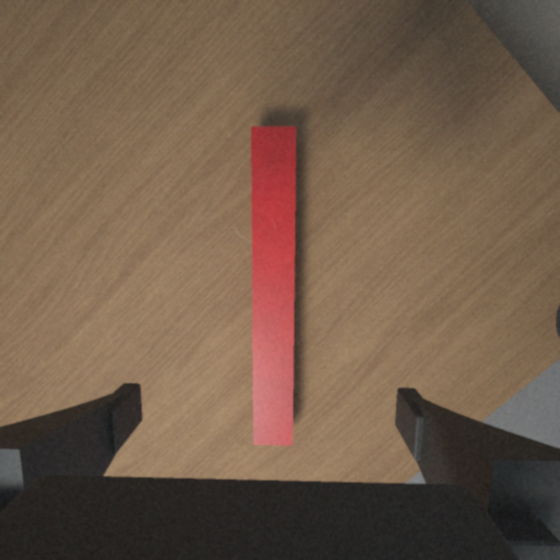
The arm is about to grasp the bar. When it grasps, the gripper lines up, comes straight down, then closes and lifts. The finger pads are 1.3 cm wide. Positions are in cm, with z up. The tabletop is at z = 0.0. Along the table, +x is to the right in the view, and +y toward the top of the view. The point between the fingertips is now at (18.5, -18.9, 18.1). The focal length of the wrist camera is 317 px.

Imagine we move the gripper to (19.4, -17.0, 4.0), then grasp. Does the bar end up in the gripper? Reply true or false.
false

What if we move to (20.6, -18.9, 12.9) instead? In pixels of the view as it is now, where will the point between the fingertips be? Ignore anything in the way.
(313, 353)

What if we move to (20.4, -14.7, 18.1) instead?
(320, 296)
